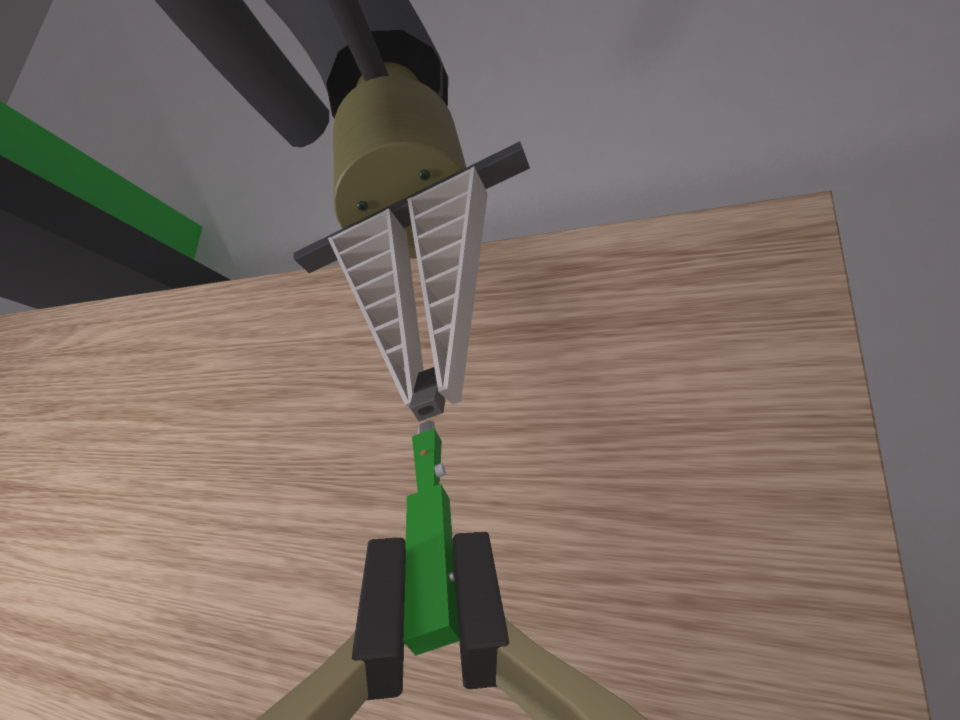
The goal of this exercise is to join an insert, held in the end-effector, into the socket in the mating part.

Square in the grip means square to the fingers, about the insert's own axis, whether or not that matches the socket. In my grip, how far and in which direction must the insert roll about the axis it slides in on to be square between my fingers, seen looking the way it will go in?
23° clockwise
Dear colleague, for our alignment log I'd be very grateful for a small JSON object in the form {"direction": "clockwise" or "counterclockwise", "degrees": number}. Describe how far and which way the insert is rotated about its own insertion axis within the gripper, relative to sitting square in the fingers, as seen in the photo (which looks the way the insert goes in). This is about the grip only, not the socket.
{"direction": "counterclockwise", "degrees": 23}
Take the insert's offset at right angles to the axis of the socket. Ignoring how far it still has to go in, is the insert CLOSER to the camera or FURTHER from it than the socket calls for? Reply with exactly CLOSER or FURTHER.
FURTHER
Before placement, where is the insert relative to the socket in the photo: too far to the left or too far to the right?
It's too far to the right.
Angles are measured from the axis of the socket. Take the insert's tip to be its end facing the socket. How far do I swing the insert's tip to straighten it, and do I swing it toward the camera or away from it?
3°, toward the camera
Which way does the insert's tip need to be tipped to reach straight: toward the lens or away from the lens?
Toward the lens, by 3°.
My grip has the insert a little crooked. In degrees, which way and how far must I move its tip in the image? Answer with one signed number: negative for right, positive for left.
-8°
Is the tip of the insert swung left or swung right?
It's swung left.
